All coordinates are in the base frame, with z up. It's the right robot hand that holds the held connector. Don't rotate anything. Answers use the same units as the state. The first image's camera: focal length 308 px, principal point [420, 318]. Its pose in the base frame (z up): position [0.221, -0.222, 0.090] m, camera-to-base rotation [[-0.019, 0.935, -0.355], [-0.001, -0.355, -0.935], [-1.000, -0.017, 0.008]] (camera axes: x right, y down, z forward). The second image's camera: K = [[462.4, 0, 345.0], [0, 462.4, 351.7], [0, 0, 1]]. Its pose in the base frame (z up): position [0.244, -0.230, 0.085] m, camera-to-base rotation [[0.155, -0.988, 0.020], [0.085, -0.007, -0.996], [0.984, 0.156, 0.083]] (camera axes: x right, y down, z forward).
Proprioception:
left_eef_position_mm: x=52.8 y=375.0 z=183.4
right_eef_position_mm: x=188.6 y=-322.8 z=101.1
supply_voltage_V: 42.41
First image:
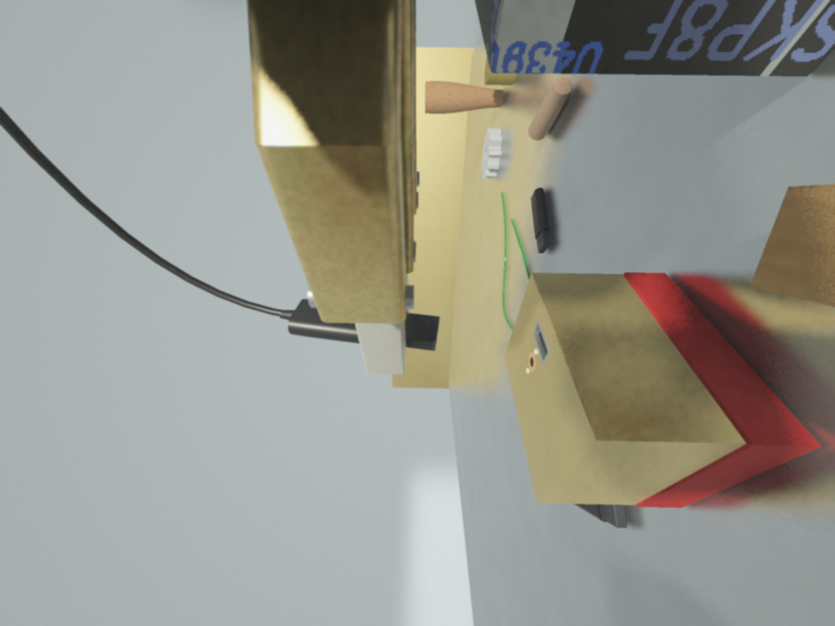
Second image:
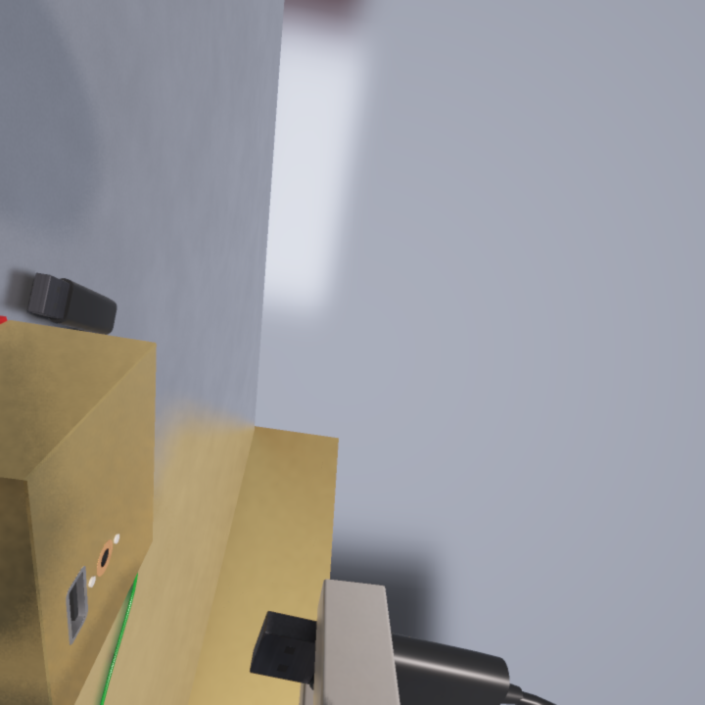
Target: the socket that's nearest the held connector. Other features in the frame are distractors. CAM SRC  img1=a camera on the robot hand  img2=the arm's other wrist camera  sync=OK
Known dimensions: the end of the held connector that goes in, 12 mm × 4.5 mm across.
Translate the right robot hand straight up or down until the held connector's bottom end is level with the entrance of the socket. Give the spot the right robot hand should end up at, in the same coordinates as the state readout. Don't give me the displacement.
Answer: x=188.6 y=-322.8 z=66.4
